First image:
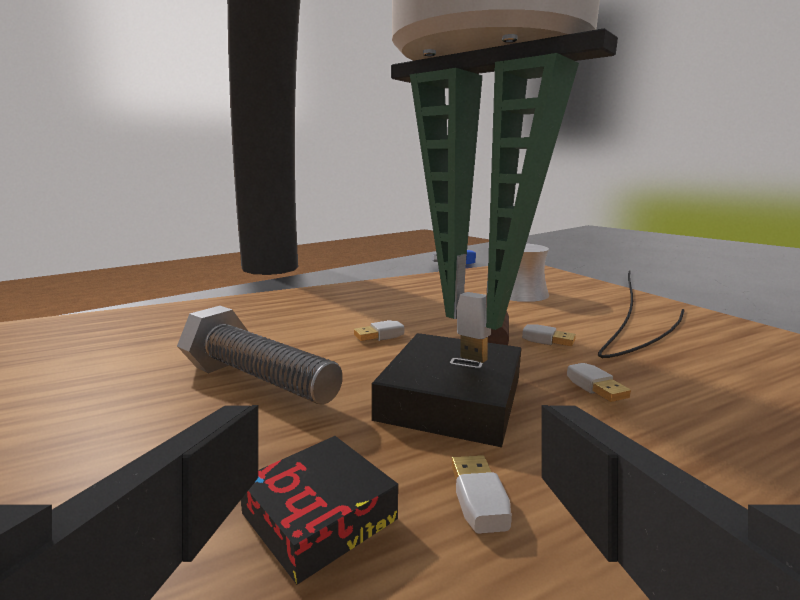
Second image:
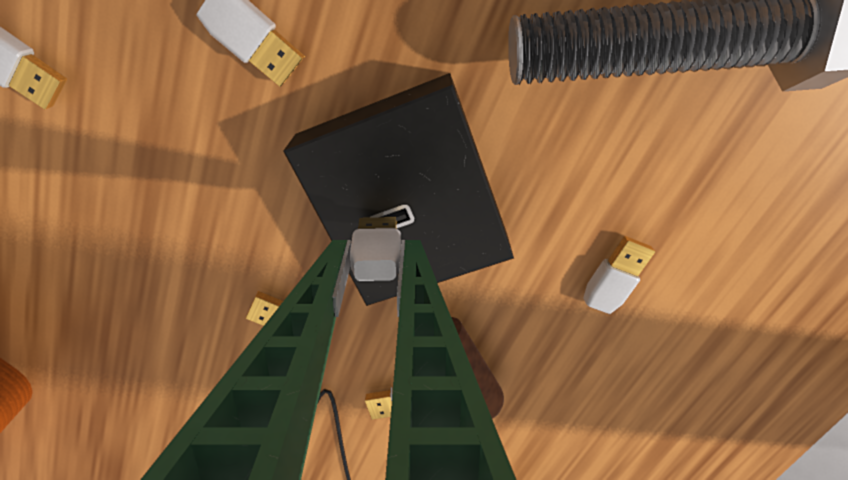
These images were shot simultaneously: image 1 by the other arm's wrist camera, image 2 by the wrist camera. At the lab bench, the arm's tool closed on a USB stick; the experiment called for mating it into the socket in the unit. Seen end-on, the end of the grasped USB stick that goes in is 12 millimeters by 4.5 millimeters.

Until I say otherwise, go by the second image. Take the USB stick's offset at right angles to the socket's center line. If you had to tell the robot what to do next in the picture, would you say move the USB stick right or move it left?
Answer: I'd say move it right.
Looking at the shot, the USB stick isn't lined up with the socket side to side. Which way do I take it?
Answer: Right
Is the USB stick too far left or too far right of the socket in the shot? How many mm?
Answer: Left, 4.2 mm
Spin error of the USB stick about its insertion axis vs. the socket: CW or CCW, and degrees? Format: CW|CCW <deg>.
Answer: CW 21.2
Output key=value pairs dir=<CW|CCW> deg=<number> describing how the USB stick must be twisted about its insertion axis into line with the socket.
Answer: dir=CCW deg=21.2
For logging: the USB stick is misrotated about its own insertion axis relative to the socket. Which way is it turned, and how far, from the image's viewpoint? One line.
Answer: clockwise 21.2 degrees
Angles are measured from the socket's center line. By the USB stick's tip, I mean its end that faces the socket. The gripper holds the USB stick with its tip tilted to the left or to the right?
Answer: The tip is tilted to the left.
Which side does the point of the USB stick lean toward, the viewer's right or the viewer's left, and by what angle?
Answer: The viewer's left, 3.0°
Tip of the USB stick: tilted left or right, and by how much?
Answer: Left by 3.0°
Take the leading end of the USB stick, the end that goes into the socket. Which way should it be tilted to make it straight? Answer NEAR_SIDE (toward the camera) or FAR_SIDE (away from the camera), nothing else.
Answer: NEAR_SIDE
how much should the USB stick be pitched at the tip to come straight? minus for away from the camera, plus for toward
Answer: +1.8°
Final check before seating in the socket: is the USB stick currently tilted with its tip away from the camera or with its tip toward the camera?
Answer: It is tilted with its tip 1.8° away from the camera.
